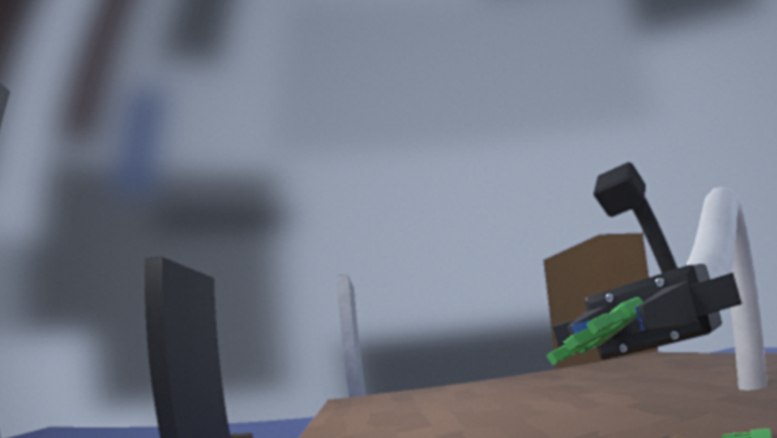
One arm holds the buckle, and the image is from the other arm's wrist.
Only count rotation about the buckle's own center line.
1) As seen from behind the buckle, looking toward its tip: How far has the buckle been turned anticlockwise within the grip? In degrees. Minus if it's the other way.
-20

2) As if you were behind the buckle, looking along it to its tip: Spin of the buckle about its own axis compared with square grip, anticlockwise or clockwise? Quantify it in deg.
clockwise, 20 degrees

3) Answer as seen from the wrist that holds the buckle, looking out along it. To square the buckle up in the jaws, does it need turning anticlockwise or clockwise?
anticlockwise
